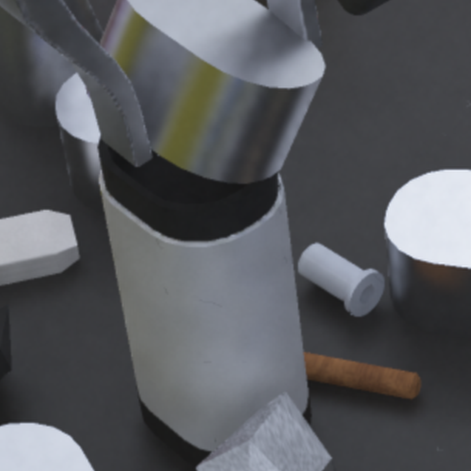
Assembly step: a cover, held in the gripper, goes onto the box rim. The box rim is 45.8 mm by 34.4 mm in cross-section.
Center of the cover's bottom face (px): (184, 121)
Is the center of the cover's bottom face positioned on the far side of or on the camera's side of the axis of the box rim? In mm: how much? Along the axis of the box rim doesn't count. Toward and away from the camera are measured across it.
Camera's side, 2.3 mm
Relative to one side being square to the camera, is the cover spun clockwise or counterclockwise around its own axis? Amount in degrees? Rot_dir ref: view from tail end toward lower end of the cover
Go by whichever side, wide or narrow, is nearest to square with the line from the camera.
Clockwise, 26.0 deg
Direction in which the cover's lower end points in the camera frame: [-0.43, 0.80, 0.43]
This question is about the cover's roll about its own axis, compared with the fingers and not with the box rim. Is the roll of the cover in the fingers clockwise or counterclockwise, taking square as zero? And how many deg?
Counterclockwise, 11.3 deg
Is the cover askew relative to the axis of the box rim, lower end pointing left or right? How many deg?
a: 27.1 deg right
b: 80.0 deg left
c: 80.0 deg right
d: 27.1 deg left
d
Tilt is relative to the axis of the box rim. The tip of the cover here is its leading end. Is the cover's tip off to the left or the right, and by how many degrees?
The left, 27.1°
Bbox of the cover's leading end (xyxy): [85, 60, 282, 184]
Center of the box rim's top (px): (186, 151)
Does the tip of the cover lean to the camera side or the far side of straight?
It leans to the camera side, by 7.3°.
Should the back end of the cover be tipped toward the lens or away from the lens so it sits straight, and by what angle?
Toward the lens, 7.3°
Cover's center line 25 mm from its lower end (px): (221, 34)
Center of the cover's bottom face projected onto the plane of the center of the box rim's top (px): (190, 157)
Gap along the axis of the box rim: 11.3 mm
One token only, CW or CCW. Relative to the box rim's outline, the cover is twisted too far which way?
CCW
